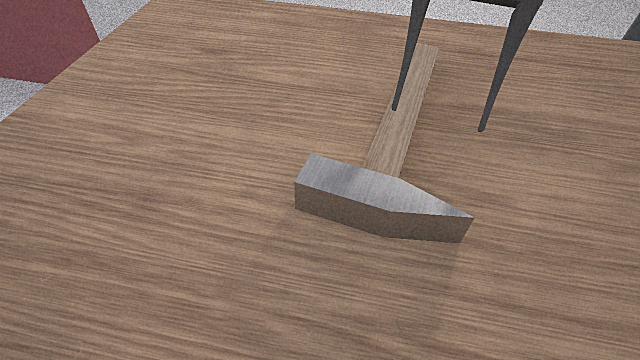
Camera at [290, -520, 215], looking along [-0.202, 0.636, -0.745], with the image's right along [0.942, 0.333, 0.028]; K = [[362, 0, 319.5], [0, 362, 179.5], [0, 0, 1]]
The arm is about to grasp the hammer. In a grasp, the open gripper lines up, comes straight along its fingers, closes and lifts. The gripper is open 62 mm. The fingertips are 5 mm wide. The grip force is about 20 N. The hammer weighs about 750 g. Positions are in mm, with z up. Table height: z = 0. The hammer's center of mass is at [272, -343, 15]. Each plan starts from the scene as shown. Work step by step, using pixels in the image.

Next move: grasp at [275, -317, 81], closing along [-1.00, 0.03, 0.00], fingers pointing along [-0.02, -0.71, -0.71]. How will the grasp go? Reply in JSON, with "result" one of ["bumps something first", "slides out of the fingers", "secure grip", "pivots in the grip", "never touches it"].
Open fingertips: [351, 81] and [446, 104]
Their height above the table: 81 mm
Way in: clear.
Between the pads: nothing. They close 70 mm short of it.
Answer: {"result": "never touches it"}

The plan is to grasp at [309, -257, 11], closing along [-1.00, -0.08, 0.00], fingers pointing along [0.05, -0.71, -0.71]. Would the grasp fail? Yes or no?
Open fingertips: [398, 125] and [470, 138]
Their height above the table: 11 mm
Way in: a finger hits the hammer at [402, 105].
Answer: Yes
